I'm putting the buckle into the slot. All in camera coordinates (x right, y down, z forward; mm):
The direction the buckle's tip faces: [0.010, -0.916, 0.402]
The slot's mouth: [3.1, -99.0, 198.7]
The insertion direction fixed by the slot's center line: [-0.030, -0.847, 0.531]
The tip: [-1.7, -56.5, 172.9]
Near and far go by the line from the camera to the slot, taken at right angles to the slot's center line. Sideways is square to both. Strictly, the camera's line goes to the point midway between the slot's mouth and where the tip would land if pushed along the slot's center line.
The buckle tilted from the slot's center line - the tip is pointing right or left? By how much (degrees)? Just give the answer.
3 degrees right
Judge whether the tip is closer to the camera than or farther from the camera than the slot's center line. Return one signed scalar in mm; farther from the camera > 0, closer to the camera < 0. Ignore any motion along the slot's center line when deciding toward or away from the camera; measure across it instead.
+0.5
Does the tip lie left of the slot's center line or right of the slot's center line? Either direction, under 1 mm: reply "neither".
Left
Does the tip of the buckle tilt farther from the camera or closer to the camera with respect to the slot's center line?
Closer
